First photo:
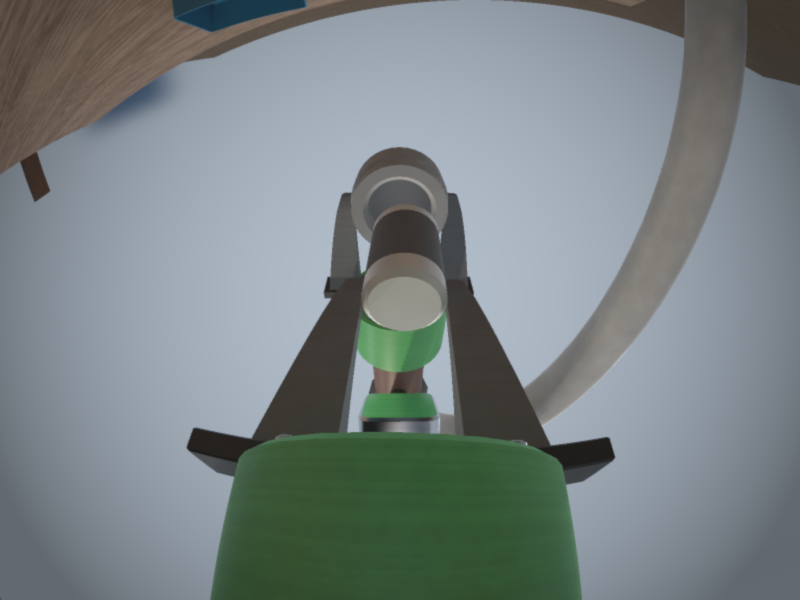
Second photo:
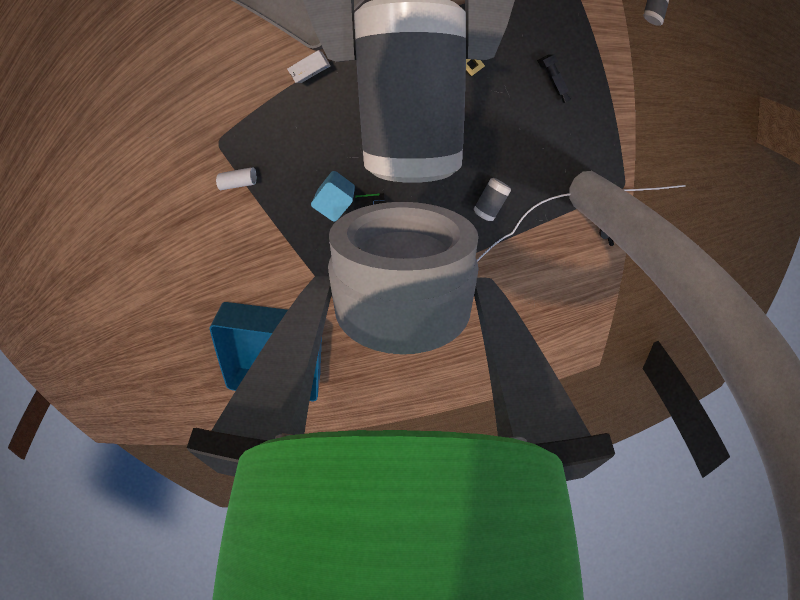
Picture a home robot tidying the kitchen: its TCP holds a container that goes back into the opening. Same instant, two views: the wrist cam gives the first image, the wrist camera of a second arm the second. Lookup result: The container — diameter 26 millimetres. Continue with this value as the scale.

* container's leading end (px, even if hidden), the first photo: (405, 231)
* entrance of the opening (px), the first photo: (399, 211)
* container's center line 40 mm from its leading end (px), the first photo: (404, 296)
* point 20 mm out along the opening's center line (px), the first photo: (400, 231)
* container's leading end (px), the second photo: (413, 168)
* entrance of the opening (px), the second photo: (403, 229)
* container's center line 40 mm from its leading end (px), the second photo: (410, 20)
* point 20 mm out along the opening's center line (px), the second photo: (404, 163)
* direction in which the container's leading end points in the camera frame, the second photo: [0.03, 0.75, 0.66]
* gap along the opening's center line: 18.7 mm
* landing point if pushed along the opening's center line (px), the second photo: (411, 229)
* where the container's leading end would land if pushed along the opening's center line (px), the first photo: (404, 212)

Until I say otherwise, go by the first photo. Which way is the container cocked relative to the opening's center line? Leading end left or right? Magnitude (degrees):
right, 2°

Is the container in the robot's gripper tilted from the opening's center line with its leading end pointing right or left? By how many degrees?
right, 2°

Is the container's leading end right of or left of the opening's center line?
right

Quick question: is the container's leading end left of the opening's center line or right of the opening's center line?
right

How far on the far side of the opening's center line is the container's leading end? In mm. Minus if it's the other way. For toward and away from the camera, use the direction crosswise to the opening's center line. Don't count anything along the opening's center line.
0.5
